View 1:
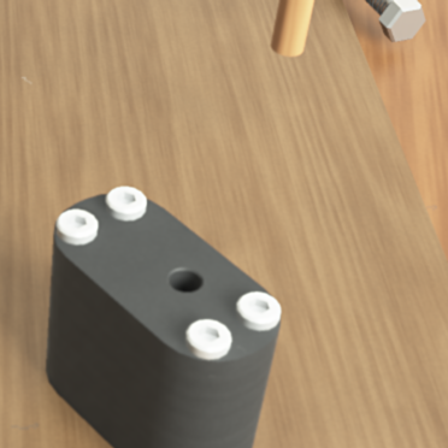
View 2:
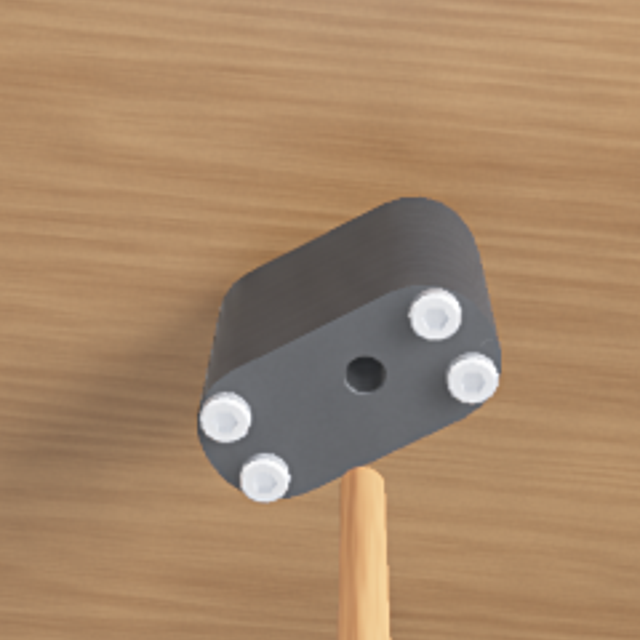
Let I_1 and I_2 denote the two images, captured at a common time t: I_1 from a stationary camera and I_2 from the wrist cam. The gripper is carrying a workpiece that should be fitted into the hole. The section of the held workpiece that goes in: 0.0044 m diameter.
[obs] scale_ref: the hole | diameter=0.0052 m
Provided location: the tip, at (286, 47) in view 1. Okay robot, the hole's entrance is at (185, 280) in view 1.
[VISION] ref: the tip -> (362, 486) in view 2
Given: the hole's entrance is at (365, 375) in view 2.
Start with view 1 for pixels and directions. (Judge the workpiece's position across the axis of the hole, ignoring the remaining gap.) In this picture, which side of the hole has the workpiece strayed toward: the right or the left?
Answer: It has strayed toward the right.
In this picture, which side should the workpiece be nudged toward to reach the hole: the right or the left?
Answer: It should be nudged toward the left.
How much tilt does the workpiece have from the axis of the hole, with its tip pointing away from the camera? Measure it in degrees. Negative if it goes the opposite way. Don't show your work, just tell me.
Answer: 0
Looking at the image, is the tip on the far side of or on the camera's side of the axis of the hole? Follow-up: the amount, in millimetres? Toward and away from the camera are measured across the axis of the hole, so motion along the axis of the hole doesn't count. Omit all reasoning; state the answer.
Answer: far side, 4 mm
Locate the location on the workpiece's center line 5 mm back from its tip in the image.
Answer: (293, 14)
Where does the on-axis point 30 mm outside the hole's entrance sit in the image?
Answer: (209, 121)
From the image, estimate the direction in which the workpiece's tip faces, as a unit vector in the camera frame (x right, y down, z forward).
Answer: [-0.06, 0.71, 0.70]
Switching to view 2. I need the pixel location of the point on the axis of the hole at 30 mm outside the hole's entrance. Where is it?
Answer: (367, 505)
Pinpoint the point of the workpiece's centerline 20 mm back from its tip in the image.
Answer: (363, 612)
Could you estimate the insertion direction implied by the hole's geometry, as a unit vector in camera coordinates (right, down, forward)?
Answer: [0.02, -0.29, 0.96]
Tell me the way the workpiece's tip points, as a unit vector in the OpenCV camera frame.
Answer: [0.02, -0.28, 0.96]
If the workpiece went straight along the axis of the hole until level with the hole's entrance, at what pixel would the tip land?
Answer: (359, 309)
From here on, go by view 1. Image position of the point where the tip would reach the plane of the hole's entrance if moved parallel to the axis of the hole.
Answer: (243, 272)
